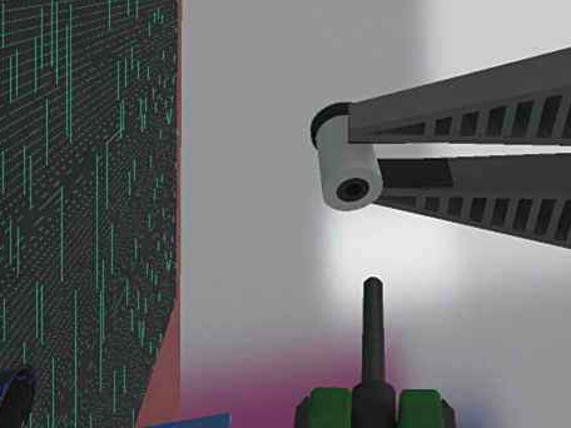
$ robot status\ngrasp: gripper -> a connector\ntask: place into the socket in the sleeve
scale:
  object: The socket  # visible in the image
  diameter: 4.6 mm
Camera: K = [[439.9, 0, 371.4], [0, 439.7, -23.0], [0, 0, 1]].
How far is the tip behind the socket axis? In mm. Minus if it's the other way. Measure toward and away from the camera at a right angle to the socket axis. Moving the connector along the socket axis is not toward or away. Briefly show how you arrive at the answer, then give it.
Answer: Tip at [373, 281], socket at [353, 190]
Gap along the axis ≈ 25.9 mm
Pushed straight in, it lands at [352, 175]
Its miss has a component of 13.8 px toward the viewer
Scale that way ≈ 2.71 px/mm
Offset = 13.8 / 2.71 = 5.1 mm
Answer: -5.1
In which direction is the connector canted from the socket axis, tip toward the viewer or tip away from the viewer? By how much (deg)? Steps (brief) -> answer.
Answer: If it were straight, the connector would be seen about 61° from end-on
It's seen about 57° from end-on
Its back end leans 61 - 57 = 4° toward the viewer, so its tip points away from the viewer
Answer: 4° away
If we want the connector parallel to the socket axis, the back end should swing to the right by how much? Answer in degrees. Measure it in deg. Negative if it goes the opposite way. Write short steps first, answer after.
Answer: Tip at [373, 281]
20 mm back along its center line: [373, 408]
If it were straight, that would be at [397, 409]
The difference has a component of 23.7 px to the left
At about 6.37 px/mm, that's 23.7 / 6.37 = 3.7 mm
Its back end leans asin(3.7 / 20) = 11° that way, so its tip points to the right
Answer: 11
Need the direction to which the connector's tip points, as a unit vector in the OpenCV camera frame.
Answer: [0.00, -0.38, 0.93]
